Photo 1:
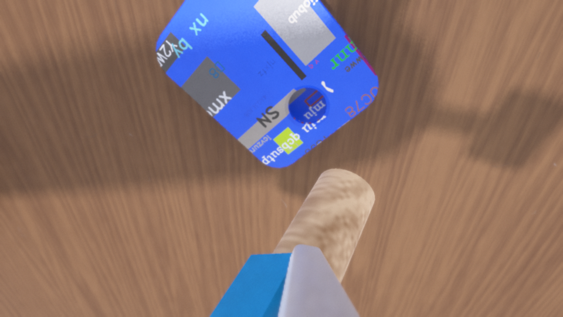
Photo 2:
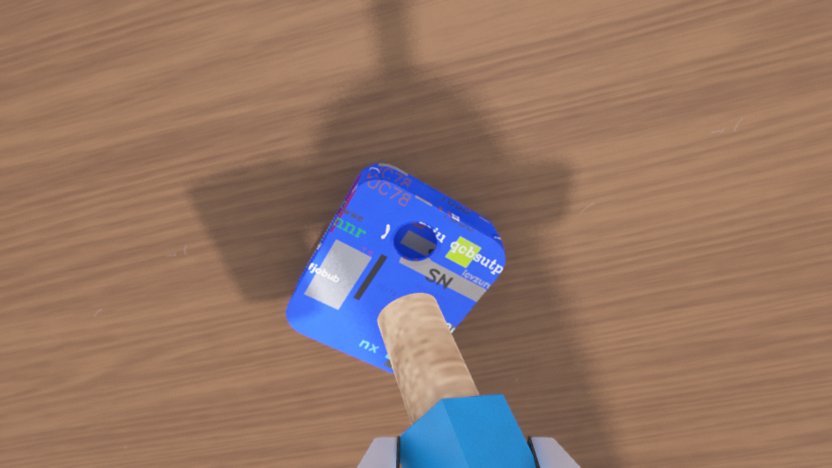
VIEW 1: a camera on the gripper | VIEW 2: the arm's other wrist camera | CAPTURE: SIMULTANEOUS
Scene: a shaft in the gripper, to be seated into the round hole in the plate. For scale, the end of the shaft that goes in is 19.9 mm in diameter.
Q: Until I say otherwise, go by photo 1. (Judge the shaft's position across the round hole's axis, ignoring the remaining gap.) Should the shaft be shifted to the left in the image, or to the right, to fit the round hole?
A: It should be shifted to the left.
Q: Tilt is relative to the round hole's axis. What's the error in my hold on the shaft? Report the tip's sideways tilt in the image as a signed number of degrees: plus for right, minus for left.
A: 24°
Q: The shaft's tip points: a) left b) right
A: b
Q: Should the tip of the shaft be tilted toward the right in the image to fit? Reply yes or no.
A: no
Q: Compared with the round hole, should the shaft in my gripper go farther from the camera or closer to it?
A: It should go closer to the camera.
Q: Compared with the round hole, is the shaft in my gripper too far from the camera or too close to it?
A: It's too far from the camera.
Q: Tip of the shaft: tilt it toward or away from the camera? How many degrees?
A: Away, 13°
